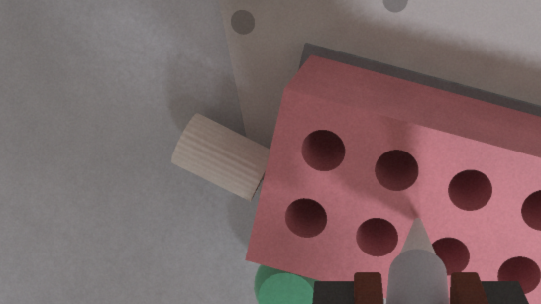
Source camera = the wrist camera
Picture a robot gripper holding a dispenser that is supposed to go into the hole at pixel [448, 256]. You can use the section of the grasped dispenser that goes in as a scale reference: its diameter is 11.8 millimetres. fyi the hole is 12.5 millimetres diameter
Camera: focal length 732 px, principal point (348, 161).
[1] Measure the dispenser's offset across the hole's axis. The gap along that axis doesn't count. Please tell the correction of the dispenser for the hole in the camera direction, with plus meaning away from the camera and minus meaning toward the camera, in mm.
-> +12.1 mm
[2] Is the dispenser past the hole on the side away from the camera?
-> No
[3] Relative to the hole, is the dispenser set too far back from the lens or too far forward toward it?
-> Too far forward toward the lens, 12.1 mm.
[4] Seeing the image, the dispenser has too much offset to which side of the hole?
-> The left
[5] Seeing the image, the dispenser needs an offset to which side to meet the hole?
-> The right
